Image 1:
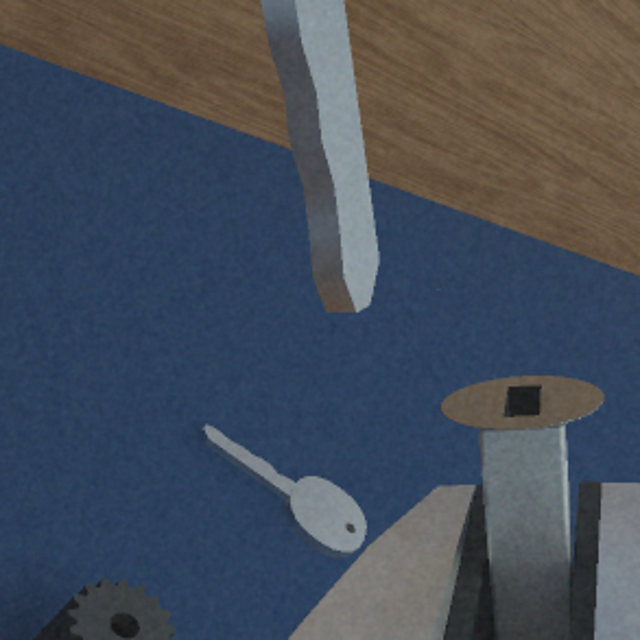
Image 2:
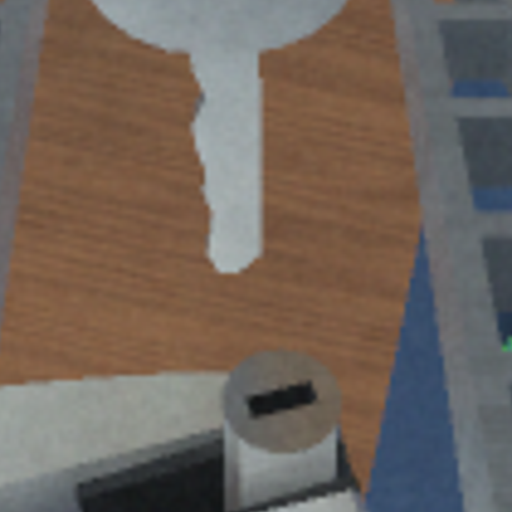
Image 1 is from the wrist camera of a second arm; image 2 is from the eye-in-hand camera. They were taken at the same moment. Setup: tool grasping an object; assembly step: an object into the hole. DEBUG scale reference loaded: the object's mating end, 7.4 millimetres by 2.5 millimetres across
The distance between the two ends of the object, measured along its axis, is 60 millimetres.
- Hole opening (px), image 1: (523, 400)
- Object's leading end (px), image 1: (348, 308)
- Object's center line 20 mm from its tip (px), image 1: (308, 36)
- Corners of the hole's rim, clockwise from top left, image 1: (507, 387), (541, 385), (539, 415), (503, 417)
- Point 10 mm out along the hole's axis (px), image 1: (515, 282)
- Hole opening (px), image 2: (281, 400)
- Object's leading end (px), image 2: (228, 264)
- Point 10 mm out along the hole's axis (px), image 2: (283, 342)
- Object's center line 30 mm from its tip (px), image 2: (223, 61)
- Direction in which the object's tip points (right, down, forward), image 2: [0.02, 0.83, 0.55]
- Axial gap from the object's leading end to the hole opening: 9 mm
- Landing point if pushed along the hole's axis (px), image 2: (228, 315)
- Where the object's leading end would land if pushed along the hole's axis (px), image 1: (361, 418)
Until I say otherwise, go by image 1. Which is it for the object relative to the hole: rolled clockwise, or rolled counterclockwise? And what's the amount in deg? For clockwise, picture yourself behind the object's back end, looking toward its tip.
Clockwise, 16°
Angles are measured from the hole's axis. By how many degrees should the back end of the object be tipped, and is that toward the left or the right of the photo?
2°, toward the right.
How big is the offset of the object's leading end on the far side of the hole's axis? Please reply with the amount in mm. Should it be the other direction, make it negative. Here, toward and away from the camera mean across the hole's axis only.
-1
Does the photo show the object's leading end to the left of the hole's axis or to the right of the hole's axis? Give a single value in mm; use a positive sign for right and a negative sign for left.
-13
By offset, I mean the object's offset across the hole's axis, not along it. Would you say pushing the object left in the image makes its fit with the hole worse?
Yes
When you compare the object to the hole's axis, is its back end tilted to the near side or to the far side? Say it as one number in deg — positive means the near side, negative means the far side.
0
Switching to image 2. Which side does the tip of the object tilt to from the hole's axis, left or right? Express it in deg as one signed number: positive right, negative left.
1
